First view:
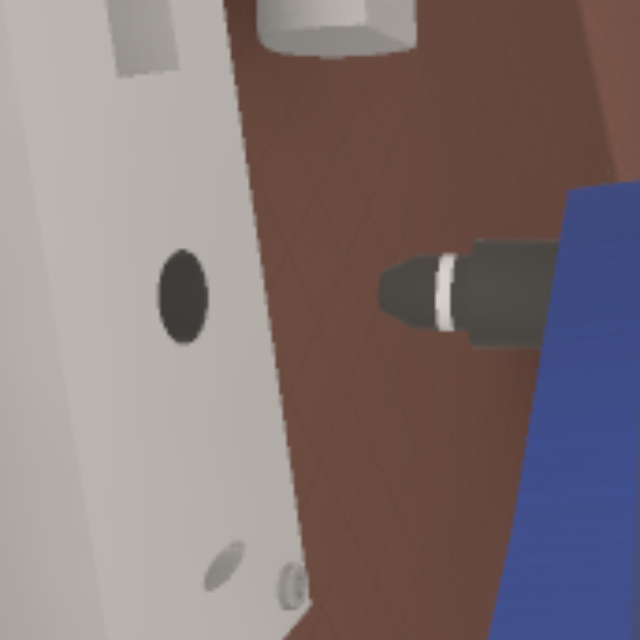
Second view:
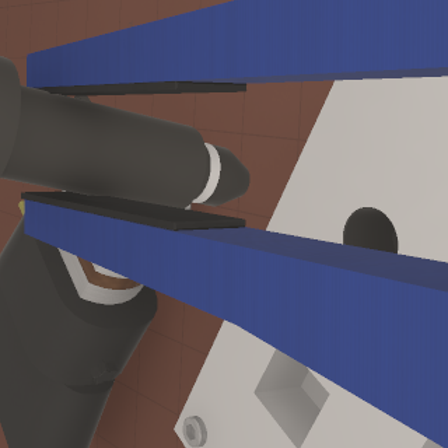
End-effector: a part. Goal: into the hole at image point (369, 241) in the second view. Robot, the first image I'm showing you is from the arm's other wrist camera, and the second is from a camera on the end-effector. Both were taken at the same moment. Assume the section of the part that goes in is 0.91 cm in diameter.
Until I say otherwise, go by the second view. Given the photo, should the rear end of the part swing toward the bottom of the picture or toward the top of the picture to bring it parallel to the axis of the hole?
down
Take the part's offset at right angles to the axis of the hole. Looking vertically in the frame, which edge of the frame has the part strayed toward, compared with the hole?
The top edge
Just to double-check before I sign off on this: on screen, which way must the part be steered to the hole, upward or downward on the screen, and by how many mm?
Downward, 9.7 mm
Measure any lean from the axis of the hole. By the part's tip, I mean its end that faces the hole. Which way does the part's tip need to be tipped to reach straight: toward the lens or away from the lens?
Away from the lens, by 2°.
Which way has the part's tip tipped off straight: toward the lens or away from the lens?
Toward the lens, by 2°.
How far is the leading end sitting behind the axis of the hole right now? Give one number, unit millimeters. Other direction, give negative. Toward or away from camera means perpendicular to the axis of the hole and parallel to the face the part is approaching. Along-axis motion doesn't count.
+6.9
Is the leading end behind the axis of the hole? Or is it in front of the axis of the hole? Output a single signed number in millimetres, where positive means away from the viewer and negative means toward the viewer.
+6.9
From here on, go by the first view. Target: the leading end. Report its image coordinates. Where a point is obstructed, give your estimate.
[383, 291]
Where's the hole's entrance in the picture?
[184, 296]
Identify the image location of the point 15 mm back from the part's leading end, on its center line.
[506, 293]
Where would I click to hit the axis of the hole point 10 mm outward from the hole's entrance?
[265, 290]
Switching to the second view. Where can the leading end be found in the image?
[239, 181]
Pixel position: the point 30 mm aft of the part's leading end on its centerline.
[69, 144]
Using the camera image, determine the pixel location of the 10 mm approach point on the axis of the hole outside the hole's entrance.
[321, 244]
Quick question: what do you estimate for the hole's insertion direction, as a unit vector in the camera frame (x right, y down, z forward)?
[0.89, 0.04, 0.45]
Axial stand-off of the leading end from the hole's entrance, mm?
19.2 mm
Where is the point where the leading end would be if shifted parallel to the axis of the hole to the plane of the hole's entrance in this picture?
[331, 181]
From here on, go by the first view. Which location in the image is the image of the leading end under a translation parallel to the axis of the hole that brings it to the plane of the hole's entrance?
[235, 302]
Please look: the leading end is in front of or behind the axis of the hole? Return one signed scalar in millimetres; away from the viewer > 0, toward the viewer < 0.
+11.9
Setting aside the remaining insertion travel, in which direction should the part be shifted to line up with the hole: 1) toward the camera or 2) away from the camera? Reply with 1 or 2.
1
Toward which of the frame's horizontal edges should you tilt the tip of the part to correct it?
Toward the bottom edge
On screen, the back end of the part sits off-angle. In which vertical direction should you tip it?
Up
